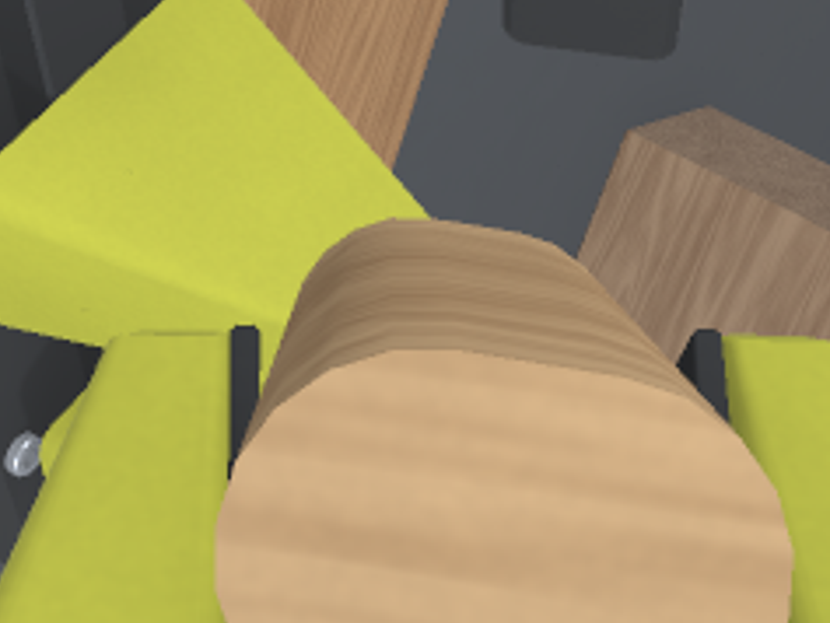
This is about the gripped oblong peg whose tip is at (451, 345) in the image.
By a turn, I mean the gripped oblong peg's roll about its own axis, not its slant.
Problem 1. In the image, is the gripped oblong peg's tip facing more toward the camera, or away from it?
Away
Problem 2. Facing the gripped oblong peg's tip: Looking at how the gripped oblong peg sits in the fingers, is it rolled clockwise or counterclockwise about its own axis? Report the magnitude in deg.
8 degrees counterclockwise
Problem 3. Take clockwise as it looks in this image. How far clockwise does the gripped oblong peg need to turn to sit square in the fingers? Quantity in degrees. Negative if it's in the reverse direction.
-8
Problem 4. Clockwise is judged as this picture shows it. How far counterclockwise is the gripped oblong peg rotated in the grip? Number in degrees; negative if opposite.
-8
